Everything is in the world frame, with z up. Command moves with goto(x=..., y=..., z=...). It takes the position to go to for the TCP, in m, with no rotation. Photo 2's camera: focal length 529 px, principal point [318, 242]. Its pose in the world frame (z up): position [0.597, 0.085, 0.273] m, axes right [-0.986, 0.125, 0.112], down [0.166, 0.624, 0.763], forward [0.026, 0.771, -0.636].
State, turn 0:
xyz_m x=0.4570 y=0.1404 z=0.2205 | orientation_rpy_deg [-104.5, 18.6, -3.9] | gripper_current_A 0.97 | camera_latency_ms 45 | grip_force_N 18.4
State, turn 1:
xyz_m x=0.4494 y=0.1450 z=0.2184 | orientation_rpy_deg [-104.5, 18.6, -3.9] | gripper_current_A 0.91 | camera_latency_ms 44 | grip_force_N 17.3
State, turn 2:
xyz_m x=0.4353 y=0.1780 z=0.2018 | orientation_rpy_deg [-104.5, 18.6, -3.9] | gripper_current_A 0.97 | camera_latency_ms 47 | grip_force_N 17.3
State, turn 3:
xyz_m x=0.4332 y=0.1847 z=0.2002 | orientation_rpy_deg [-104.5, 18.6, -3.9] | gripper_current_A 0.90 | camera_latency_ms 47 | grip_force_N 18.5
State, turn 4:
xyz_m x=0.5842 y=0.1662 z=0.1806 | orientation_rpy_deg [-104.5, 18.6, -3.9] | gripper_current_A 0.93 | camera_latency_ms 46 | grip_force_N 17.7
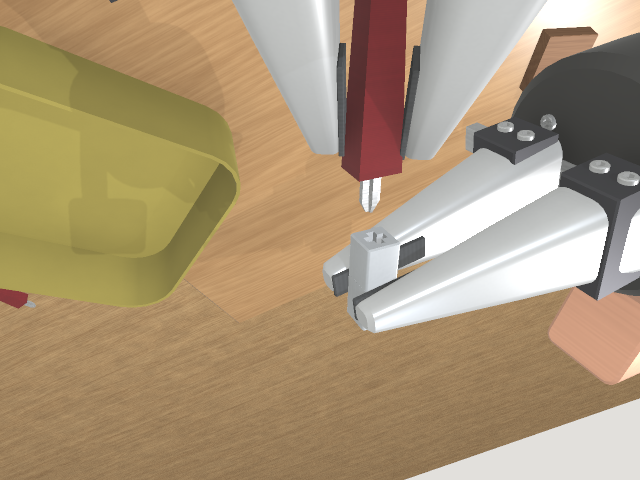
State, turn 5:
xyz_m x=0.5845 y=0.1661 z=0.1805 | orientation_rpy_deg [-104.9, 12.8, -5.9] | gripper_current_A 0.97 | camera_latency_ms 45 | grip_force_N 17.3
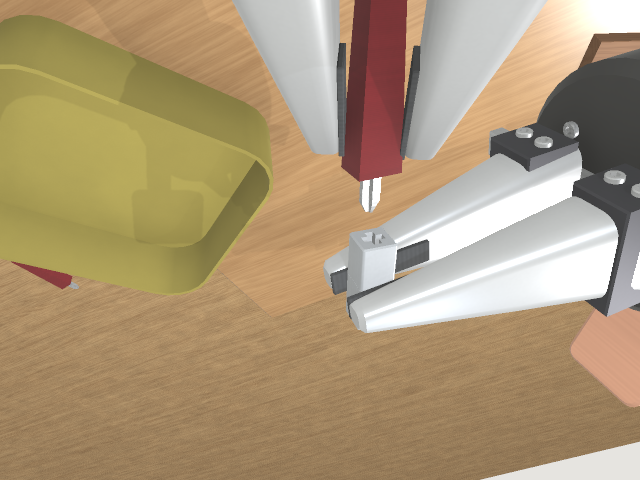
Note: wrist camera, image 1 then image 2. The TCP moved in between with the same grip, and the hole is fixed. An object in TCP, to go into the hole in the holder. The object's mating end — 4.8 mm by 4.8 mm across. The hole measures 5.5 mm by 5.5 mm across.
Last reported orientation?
[-104.9, 12.8, -5.9]
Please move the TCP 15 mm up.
goto(x=0.5845, y=0.1661, z=0.1955)
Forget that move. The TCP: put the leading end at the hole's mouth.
goto(x=0.5847, y=0.1691, z=0.1866)
